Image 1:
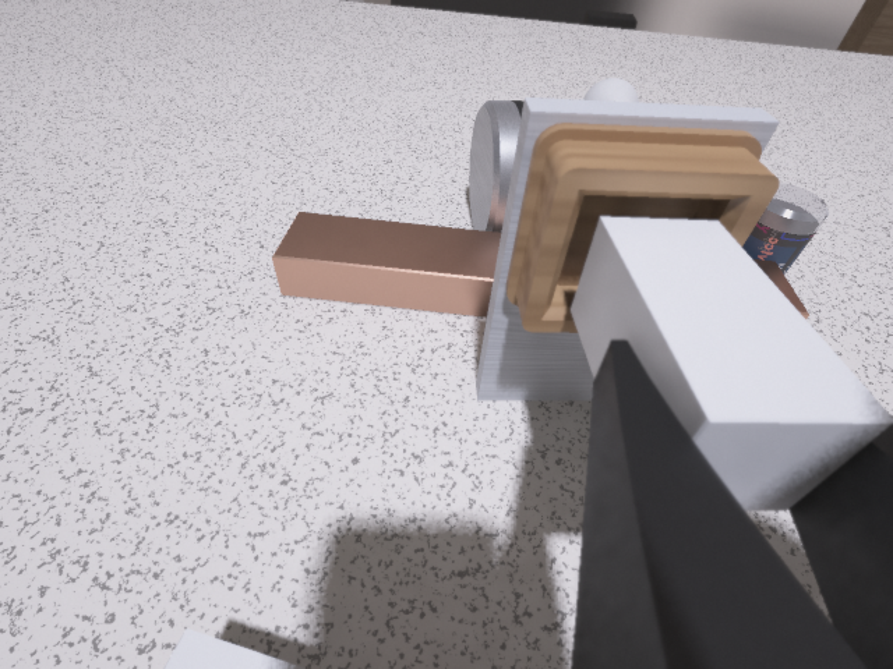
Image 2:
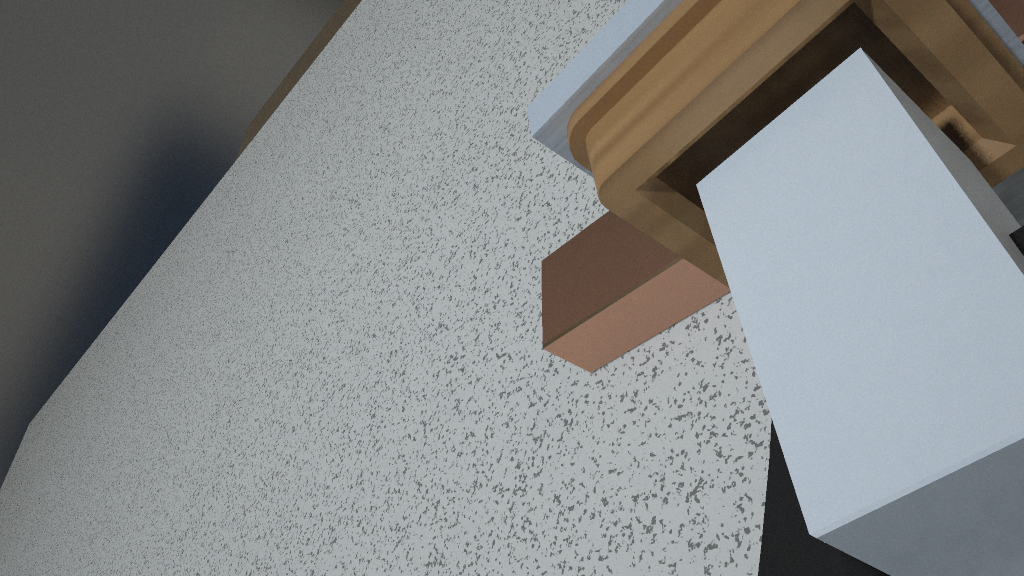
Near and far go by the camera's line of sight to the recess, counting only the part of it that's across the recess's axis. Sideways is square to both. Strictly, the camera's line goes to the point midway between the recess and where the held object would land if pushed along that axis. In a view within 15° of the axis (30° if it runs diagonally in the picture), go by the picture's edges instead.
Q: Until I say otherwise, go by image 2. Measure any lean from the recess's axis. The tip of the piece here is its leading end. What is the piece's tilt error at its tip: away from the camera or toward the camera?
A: The tip is off by 3° away from the camera.
